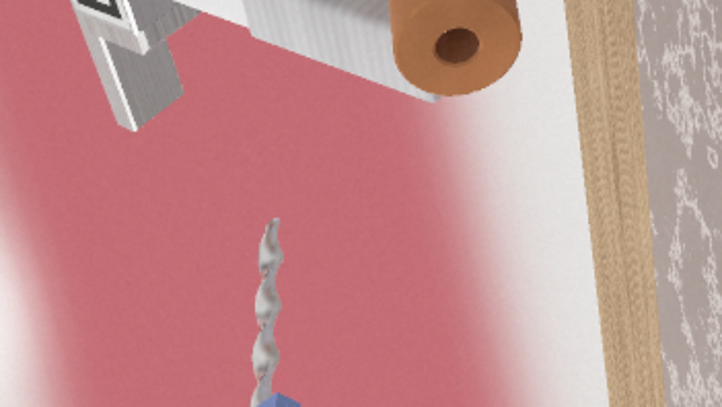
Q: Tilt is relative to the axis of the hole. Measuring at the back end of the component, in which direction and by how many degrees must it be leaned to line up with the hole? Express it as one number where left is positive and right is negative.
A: -2°
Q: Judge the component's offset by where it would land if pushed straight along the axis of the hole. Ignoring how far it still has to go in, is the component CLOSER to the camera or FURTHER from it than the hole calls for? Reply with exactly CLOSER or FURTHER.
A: FURTHER
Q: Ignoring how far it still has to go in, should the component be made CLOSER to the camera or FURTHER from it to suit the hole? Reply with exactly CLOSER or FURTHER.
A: CLOSER
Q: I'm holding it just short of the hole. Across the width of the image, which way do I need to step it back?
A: To the right.
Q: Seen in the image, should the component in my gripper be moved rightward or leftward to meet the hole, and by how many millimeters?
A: Rightward, 23.5 mm
